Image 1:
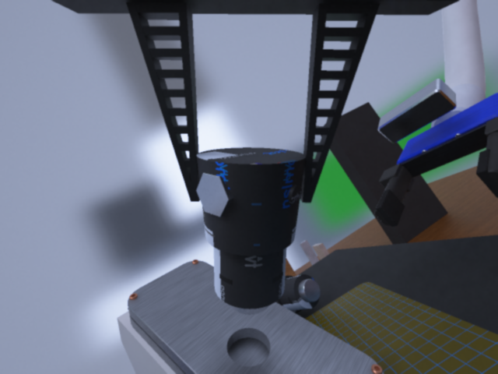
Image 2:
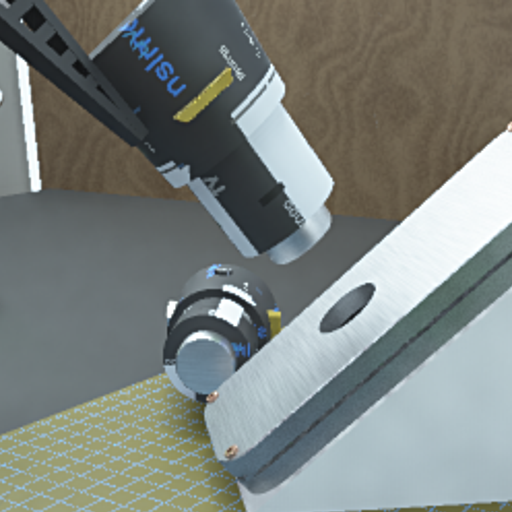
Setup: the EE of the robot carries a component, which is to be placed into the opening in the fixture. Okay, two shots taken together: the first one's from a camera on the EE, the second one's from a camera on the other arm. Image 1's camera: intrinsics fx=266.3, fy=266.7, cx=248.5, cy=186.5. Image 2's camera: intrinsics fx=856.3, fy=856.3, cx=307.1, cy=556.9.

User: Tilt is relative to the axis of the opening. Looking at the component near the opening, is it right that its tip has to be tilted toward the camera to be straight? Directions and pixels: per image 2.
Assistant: Yes
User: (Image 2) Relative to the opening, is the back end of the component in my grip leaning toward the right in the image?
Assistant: Yes
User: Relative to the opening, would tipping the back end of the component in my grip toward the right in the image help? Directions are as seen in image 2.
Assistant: No
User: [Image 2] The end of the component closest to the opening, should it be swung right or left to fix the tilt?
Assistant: It should be swung right.
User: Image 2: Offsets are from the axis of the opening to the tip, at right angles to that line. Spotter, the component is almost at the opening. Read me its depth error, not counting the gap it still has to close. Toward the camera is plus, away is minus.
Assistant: +2.6 mm
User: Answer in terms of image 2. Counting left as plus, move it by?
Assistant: 2.1 mm
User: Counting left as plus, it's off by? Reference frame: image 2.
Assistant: -2.1 mm
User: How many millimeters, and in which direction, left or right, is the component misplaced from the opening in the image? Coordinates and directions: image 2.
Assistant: 2.1 mm, right
